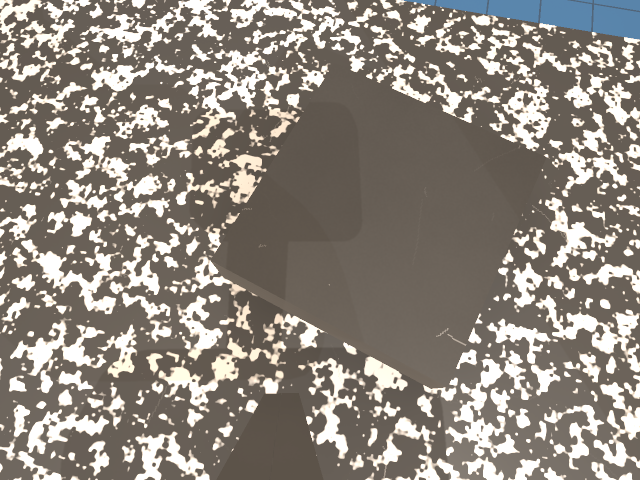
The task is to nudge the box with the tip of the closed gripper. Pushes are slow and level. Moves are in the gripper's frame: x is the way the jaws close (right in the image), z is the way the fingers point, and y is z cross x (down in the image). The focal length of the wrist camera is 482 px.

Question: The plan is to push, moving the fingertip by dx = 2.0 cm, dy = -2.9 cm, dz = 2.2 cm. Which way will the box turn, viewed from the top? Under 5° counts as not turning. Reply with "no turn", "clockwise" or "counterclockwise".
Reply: no turn

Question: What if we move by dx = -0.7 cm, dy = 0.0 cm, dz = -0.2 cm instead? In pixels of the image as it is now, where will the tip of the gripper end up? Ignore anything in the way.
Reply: (257, 410)

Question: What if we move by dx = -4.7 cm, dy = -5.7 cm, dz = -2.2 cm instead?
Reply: (30, 235)
